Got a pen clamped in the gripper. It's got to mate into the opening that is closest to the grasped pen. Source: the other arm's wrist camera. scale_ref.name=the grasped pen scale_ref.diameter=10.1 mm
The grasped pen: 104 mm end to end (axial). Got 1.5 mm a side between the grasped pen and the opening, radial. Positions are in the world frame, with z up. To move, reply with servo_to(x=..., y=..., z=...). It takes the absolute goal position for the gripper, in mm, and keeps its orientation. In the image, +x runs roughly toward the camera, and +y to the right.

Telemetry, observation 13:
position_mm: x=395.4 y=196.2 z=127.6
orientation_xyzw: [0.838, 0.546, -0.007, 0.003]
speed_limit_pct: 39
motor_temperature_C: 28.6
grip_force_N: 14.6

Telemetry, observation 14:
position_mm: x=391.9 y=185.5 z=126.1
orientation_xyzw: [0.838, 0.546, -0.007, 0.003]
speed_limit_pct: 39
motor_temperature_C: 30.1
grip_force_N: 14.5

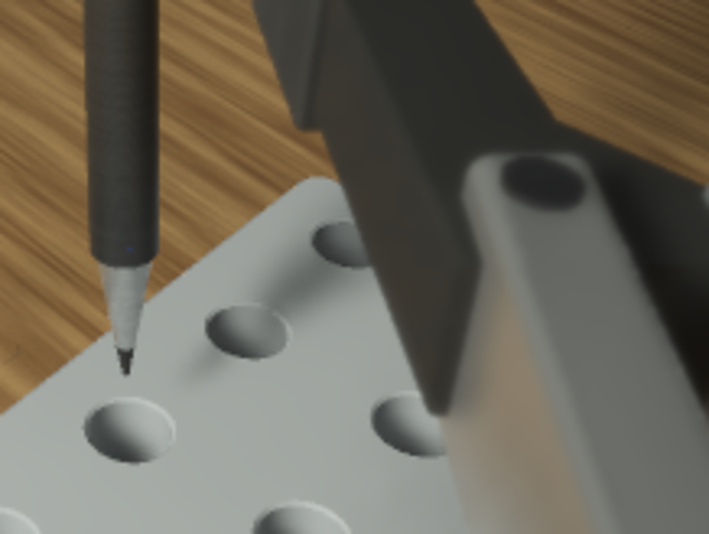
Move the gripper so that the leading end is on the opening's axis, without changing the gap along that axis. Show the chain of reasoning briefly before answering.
Now at x=391.9 y=185.5 z=126.1
Move by x=0.5 y=1.0 z=0.0
x: 391.9 + 0.5 = 392.4
y: 185.5 + 1.0 = 186.5
z: 126.1 + 0.0 = 126.1
=> servo_to(x=392.4, y=186.5, z=126.1)
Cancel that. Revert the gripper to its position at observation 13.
servo_to(x=395.4, y=196.2, z=127.6)
